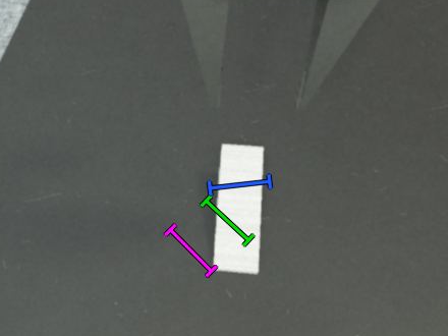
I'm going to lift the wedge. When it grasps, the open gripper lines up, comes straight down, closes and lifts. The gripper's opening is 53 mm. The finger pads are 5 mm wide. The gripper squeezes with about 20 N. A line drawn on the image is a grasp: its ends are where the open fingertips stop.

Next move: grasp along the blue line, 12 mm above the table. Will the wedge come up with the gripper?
Yes
